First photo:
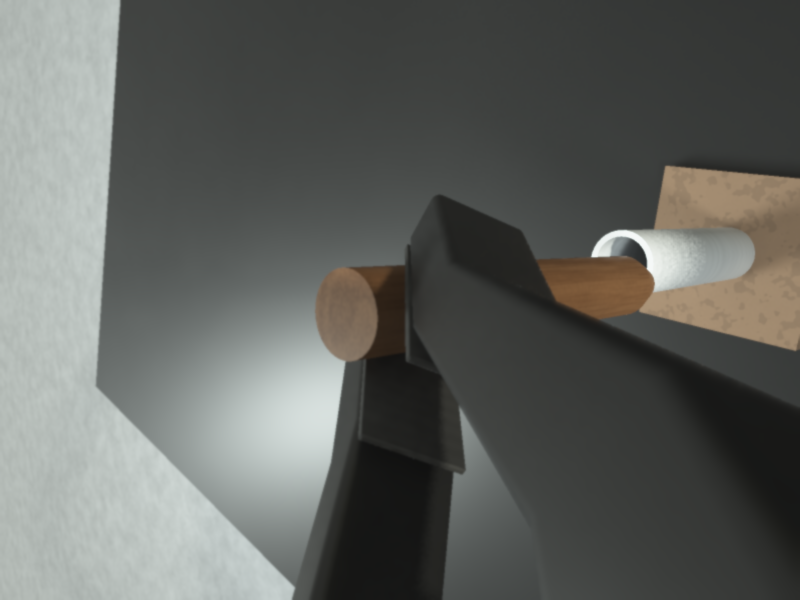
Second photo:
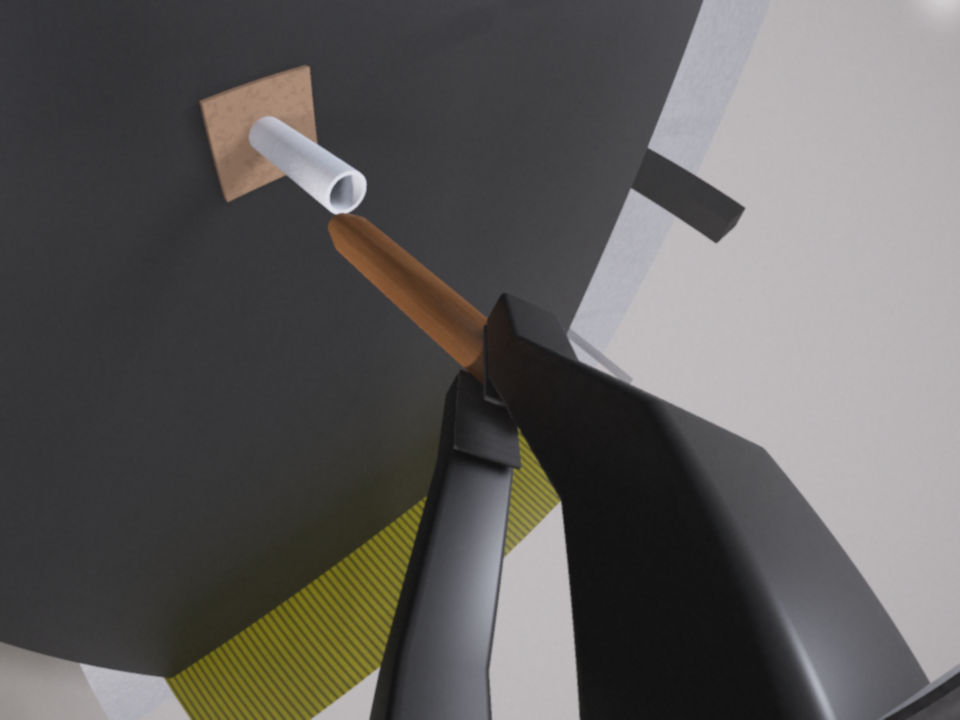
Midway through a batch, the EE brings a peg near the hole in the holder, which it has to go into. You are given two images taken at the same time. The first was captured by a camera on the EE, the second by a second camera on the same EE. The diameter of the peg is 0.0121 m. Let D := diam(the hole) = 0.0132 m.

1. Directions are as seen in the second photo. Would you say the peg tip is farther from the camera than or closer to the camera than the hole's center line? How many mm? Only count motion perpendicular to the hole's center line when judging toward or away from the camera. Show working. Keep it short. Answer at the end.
The second photo: tip at (338, 223), hole at (346, 192)
The first photo: tip at (637, 283), hole at (621, 263)
Let g be the gap along the axis, d the offset away from the second photo's camera, and s the offset downward in the second photo
s ≈ 8.9 mm
In the second photo it looks 3.9 mm out along the axis: 0.67 g + 0.74 d - 0.03 s = 3.9
In the first photo it looks 4.5 mm across the axis (down is positive): -0.95 d - 0.32 s = 4.5
Solving: g = 14.8 mm, d = -7.7 mm
Answer: 7.7 mm closer

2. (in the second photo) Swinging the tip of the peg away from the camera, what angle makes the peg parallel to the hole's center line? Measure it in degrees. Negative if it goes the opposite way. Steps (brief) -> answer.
Tip at (338, 223)
50 mm back along its center line: (452, 322)
If it were straight, that would be at (452, 320)
The difference has a component of 1.6 px farther from the camera
At about 1.92 px/mm, that's 1.6 / 1.92 = 0.8 mm
Its tail end leans asin(0.8 / 50) = 1° that way, so its tip points closer to the camera
Answer: 1

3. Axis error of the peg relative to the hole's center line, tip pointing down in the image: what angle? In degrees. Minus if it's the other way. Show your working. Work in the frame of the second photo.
Tip at (338, 223)
50 mm back along its center line: (452, 322)
If it were straight, that would be at (452, 320)
The difference has a component of 1.8 px down in the image
At about 4.2 px/mm, that's 1.8 / 4.2 = 0.4 mm
Its tail end leans asin(0.4 / 50) = 0° that way
Answer: 0
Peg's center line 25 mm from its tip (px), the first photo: (576, 290)
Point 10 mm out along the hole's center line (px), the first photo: (600, 265)
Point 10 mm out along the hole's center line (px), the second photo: (363, 205)
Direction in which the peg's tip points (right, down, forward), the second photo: [-0.70, -0.62, 0.35]
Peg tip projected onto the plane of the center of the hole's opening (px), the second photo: (315, 203)
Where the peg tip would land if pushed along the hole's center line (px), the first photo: (667, 279)

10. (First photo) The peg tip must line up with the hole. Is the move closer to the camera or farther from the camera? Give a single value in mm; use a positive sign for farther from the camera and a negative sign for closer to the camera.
10.9

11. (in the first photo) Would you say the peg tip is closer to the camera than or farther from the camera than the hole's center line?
Closer
